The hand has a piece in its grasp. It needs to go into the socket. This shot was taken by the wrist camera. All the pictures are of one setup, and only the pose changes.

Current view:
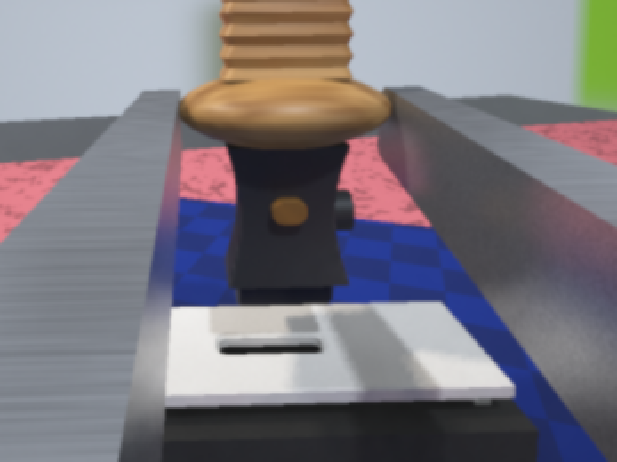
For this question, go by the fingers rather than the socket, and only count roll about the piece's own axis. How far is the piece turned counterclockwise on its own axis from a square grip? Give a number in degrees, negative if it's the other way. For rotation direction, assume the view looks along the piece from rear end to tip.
0
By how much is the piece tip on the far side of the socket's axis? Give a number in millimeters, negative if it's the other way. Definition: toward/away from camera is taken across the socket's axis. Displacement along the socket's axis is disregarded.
-0.5
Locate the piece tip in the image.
[283, 300]
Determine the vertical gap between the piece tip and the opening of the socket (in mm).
9.1

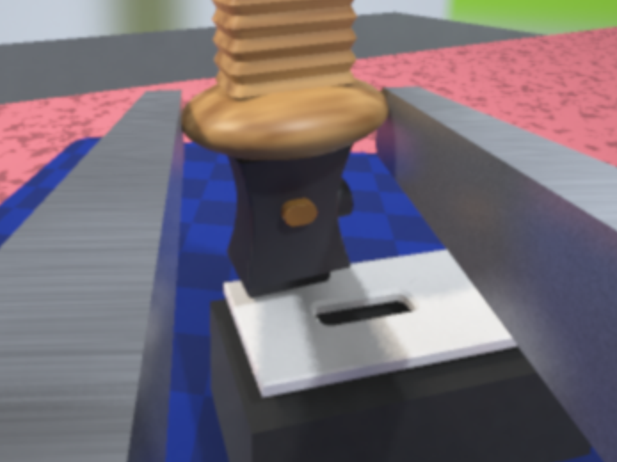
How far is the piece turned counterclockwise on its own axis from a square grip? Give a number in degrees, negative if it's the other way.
+13
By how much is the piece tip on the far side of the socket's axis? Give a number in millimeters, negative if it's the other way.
+0.2
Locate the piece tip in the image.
[287, 284]
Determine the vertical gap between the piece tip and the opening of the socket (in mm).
2.1
